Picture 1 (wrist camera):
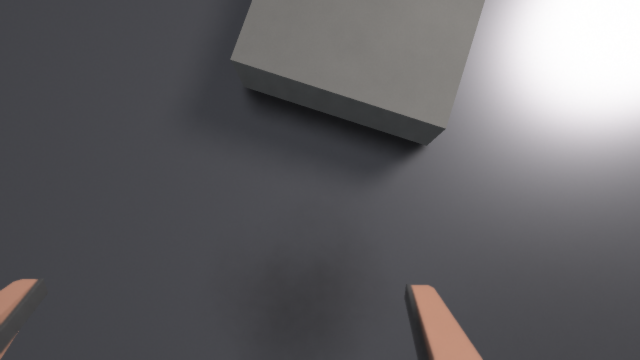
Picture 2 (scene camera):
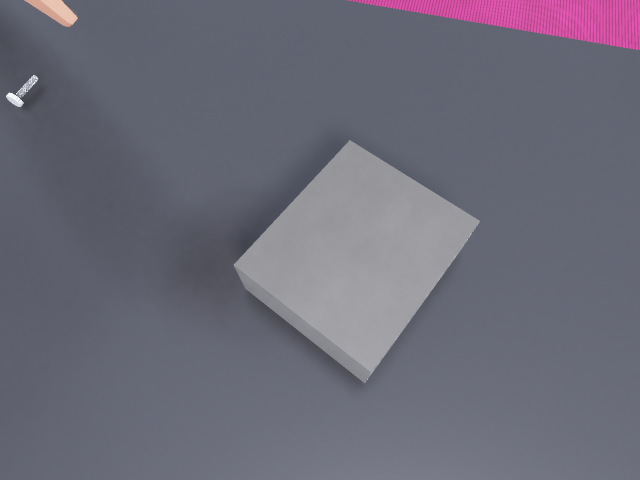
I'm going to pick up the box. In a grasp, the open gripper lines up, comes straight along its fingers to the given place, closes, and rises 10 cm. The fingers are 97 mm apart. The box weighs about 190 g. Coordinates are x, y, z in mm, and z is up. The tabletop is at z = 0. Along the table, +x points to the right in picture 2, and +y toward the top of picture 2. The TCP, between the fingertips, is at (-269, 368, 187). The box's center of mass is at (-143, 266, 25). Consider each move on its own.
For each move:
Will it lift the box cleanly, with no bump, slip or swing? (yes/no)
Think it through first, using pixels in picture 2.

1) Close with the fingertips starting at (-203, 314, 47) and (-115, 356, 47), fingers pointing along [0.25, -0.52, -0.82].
Open fingertips: (277, 186) and (390, 140)
Their height above the table: 47 mm
Way in: clear.
The fingers overlap it by 5 mm from their tips.
They meet a corner or a slope.
That's too steep for friction to hold.
Answer: no

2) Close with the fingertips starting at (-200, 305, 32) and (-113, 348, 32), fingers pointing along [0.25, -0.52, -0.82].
Open fingertips: (282, 206) and (391, 159)
Their height above the table: 32 mm
Way in: clear.
The fingers overlap it by 23 mm from their tips.
They meet a corner or a slope.
That's too steep for friction to hold.
Answer: no
